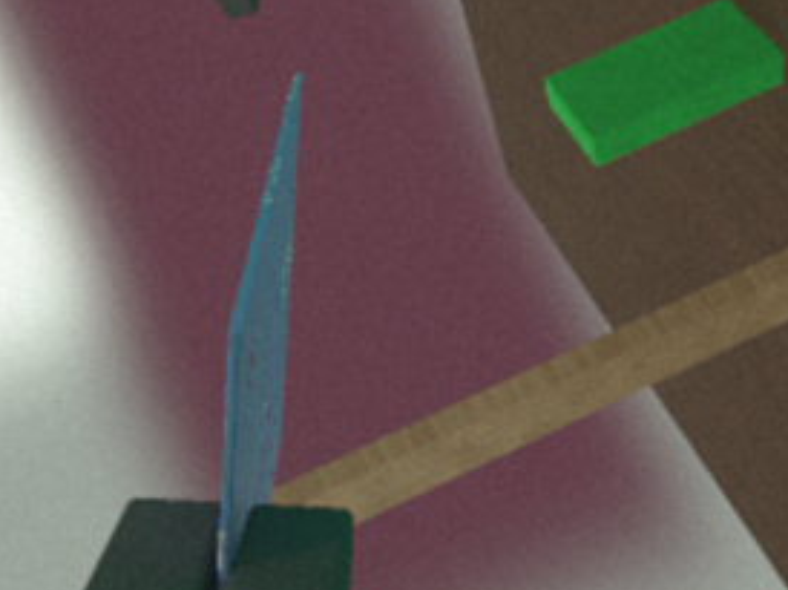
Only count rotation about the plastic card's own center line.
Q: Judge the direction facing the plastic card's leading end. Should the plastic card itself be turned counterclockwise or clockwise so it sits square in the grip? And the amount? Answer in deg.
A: 2° clockwise

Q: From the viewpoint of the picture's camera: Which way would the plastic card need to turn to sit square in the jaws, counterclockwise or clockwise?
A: counterclockwise

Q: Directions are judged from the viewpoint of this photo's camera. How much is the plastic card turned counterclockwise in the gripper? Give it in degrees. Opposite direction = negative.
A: -2

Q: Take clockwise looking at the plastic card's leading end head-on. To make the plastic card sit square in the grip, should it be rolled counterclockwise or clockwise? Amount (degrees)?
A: 2° clockwise
